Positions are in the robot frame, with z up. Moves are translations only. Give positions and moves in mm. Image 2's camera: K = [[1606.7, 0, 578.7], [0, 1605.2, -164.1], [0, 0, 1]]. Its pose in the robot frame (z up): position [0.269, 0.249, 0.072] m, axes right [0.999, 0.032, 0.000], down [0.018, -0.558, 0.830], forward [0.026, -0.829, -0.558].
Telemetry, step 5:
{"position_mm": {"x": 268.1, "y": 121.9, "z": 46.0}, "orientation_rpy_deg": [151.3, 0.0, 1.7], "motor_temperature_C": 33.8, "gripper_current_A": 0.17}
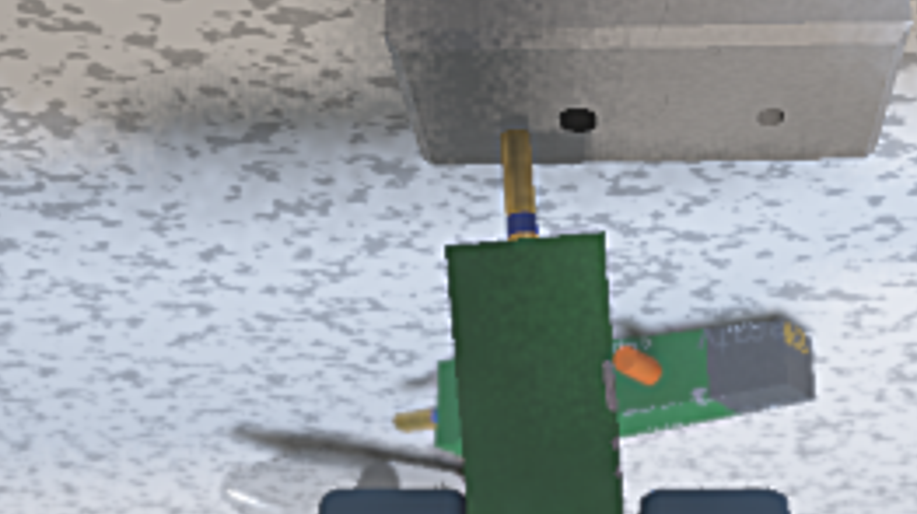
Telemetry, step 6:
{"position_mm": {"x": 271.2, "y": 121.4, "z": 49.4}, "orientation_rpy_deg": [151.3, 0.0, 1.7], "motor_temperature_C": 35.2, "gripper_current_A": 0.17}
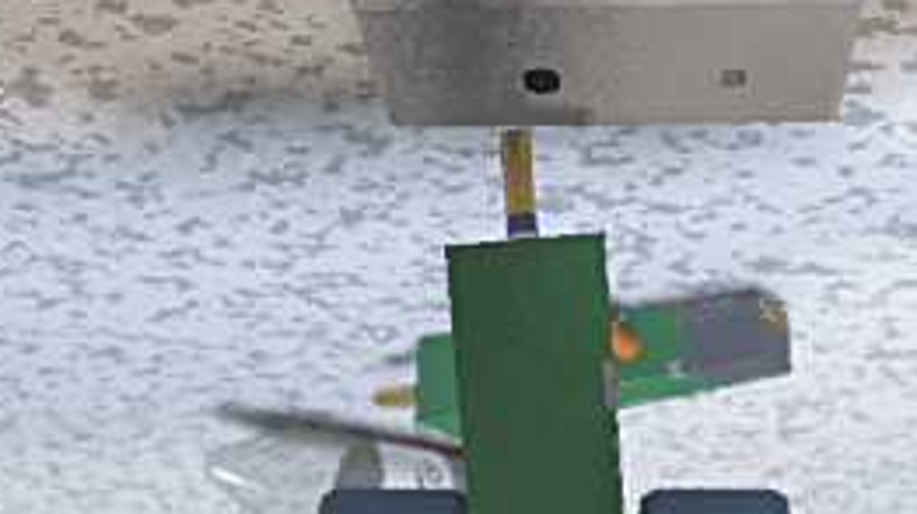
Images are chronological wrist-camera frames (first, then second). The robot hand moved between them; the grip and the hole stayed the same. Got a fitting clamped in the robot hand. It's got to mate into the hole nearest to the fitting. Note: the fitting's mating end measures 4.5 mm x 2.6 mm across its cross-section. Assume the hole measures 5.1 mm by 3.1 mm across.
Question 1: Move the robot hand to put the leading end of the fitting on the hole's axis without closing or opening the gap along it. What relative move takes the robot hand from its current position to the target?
{"x": 2.2, "y": -0.2, "z": 0.0}

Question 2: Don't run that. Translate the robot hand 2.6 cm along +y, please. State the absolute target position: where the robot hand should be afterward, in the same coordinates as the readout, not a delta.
{"x": 271.2, "y": 147.4, "z": 49.4}
